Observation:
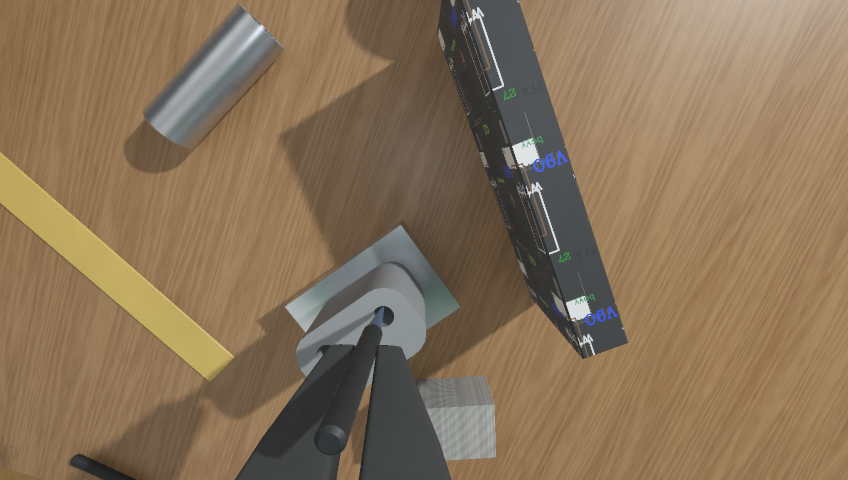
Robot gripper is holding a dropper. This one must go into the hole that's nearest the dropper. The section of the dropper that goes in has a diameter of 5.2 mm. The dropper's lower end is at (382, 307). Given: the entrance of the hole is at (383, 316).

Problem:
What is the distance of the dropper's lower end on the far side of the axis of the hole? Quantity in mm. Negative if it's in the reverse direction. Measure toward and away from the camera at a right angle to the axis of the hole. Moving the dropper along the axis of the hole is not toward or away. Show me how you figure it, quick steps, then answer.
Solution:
Tip at (382, 307), hole at (383, 316)
Gap along the axis ≈ 0.2 mm
Pushed straight in, it lands at (382, 307)
Its miss has a component of 8.5 px to the near side
Scale that way ≈ 2.63 px/mm
Offset = 8.5 / 2.63 = 3.2 mm
So: -3.2

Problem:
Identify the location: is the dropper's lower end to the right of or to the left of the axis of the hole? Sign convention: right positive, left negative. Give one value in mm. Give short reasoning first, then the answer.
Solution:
Tip at (382, 307), hole at (383, 316)
Gap along the axis ≈ 0.2 mm
Pushed straight in, it lands at (382, 307)
Its miss has a component of 2.5 px left
Scale that way ≈ 2.76 px/mm
Offset = 2.5 / 2.76 = 0.9 mm
So: -0.9

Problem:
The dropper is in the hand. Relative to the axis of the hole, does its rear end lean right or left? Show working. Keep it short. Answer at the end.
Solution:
Tip at (382, 307)
50 mm back along its center line: (357, 371)
If it were straight, that would be at (365, 375)
The difference has a component of 9.0 px left
At about 4.07 px/mm, that's 9.0 / 4.07 = 2.2 mm
Its rear end leans asin(2.2 / 50) = 3° that way, so its tip points right
So: left

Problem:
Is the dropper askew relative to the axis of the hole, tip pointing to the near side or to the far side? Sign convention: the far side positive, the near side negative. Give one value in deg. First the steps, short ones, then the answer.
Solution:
If it were straight, the dropper would be seen about 20° from end-on
It's seen about 19° from end-on
Its rear end leans 20 - 19 = 1° to the near side, so its tip points to the far side
So: 1

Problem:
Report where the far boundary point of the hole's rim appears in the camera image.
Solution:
(380, 326)

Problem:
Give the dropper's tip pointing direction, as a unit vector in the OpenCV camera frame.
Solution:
[0.03, -0.16, 0.99]
